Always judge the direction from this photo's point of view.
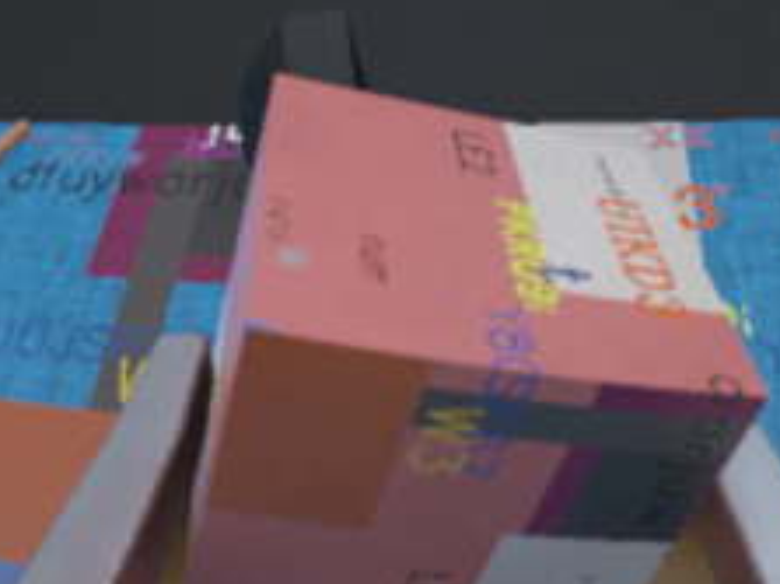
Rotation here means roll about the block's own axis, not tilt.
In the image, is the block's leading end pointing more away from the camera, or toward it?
away
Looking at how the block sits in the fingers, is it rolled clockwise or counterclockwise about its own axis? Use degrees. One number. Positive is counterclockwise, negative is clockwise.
-16
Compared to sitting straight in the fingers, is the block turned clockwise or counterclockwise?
clockwise
